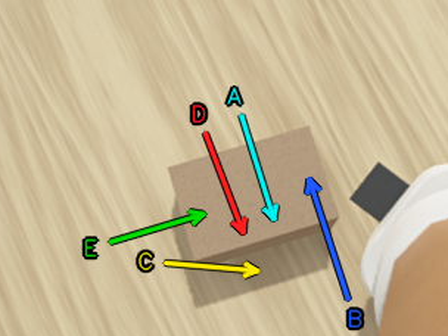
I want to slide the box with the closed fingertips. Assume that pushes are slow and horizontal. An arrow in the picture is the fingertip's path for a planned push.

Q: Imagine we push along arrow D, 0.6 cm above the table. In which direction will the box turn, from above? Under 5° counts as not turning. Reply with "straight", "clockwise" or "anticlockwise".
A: anticlockwise
